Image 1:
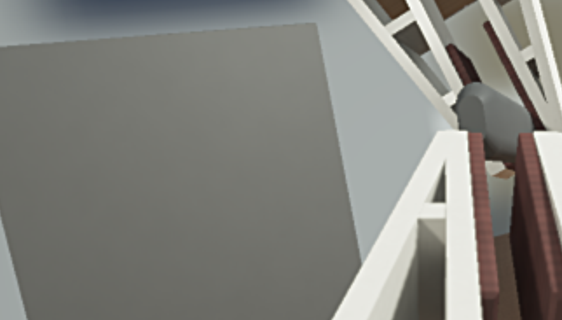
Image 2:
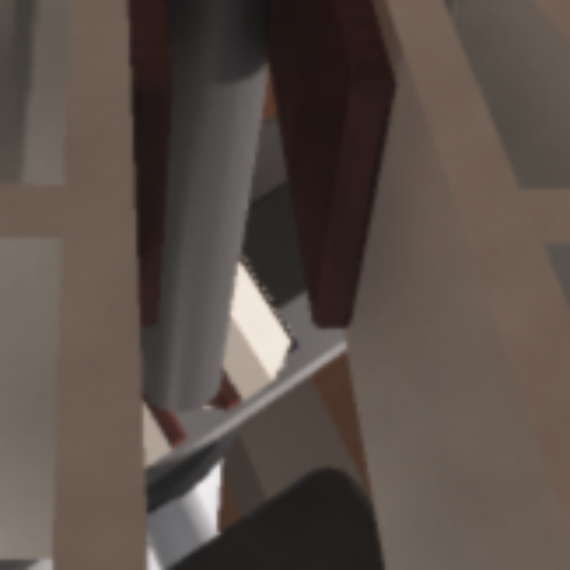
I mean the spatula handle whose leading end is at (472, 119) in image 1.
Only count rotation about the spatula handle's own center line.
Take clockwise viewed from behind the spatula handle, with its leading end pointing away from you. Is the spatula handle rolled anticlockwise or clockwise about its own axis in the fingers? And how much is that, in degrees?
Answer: anticlockwise, 20°
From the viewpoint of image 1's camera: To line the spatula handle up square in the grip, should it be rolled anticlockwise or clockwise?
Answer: anticlockwise
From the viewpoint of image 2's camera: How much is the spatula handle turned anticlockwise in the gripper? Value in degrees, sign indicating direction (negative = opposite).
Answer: 20
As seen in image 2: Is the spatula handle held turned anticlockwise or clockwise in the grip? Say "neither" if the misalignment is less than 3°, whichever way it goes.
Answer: anticlockwise
